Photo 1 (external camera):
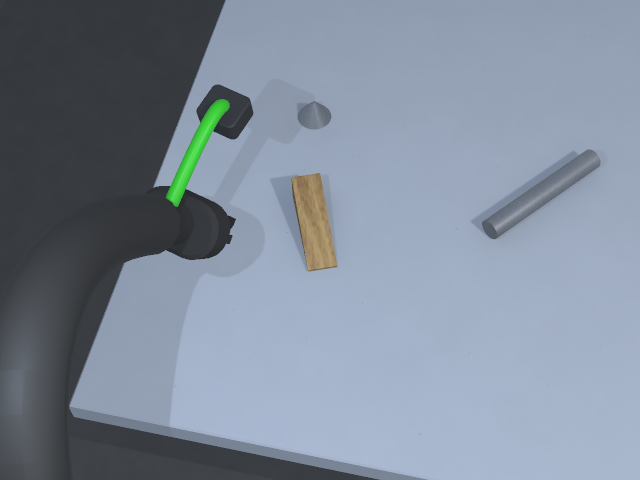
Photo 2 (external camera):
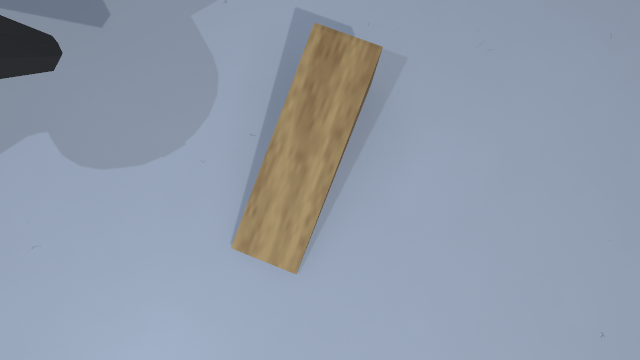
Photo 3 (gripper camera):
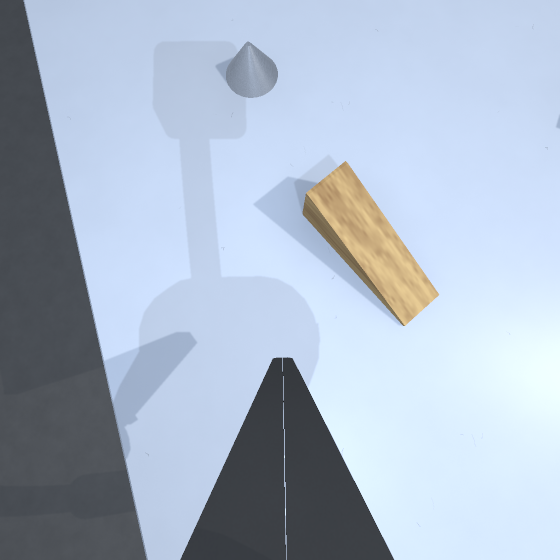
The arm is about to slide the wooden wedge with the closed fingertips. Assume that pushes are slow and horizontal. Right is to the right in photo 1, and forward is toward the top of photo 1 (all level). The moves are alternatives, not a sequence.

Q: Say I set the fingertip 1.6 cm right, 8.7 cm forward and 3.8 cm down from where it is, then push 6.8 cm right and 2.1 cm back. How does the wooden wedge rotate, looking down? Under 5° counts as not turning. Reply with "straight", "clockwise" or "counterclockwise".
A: clockwise

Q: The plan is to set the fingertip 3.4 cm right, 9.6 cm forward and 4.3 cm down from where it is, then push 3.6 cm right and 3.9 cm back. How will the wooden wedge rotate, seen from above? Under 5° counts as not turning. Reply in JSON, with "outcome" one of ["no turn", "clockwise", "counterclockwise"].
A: {"outcome": "clockwise"}

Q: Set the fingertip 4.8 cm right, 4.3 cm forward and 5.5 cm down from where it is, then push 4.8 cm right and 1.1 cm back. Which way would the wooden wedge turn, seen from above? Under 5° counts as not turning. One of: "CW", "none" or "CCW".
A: CCW

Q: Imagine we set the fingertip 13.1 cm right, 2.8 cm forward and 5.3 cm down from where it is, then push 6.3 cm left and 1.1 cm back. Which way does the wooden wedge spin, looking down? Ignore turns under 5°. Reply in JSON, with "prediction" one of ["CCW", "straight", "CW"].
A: {"prediction": "CW"}

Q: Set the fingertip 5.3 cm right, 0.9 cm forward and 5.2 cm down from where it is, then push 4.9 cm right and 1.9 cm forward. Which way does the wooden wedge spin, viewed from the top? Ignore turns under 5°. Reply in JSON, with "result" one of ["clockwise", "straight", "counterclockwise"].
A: {"result": "counterclockwise"}

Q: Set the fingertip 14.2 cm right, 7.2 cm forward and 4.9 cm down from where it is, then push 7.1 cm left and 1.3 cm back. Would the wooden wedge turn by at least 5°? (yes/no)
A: yes

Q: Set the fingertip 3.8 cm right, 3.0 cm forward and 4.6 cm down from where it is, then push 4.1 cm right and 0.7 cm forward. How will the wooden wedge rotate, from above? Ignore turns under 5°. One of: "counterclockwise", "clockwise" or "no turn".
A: counterclockwise
